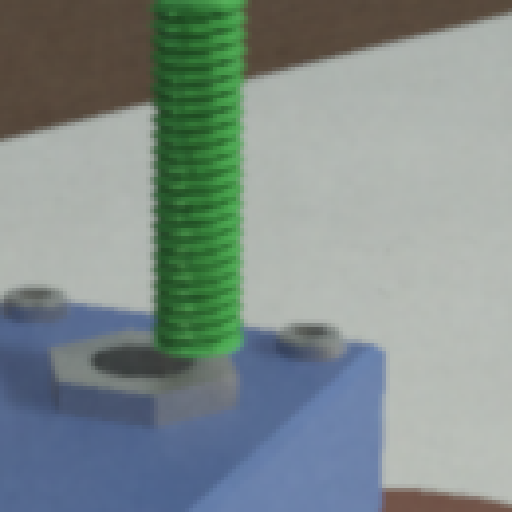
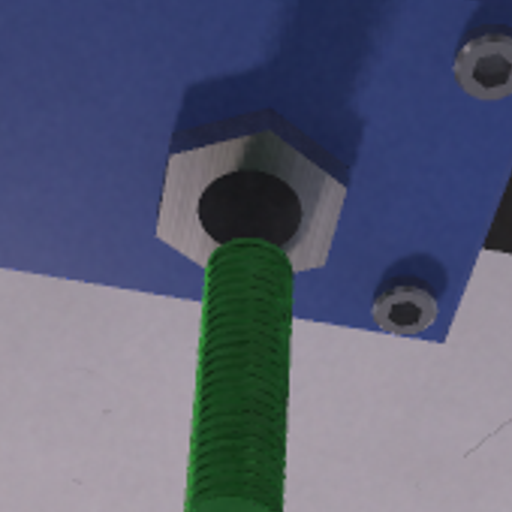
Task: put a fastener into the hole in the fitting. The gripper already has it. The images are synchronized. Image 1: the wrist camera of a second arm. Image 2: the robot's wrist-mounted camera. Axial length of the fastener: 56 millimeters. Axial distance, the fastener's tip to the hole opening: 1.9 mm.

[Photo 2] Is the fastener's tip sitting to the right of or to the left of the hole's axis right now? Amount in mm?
0.2 mm right
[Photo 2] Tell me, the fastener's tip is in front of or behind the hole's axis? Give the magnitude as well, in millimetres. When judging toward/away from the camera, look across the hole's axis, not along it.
4.8 mm behind
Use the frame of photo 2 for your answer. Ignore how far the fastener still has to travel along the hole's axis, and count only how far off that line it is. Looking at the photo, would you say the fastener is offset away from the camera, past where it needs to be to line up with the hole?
Yes
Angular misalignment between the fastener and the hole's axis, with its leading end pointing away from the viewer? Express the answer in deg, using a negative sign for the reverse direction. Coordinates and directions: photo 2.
0
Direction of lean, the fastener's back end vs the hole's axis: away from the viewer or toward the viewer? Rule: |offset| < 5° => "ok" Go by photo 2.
ok
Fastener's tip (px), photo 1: (197, 343)
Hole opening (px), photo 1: (142, 361)
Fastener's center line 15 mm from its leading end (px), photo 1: (197, 170)
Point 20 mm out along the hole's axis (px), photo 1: (141, 129)
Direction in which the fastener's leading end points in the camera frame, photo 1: [-0.03, 0.89, 0.46]
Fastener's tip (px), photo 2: (249, 269)
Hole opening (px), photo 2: (250, 212)
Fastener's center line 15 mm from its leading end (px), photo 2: (241, 393)
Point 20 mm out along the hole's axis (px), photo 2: (242, 380)
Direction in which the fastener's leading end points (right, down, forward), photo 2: [0.02, -0.83, 0.56]
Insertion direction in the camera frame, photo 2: [0.00, -0.83, 0.56]
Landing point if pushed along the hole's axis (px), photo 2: (250, 255)
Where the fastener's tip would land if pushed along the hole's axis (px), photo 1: (197, 365)
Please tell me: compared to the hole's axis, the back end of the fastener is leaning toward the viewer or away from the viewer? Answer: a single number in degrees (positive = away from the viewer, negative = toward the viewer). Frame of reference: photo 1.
-1
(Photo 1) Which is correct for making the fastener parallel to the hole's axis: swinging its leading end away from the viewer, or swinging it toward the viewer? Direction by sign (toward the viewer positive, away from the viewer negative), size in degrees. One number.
1
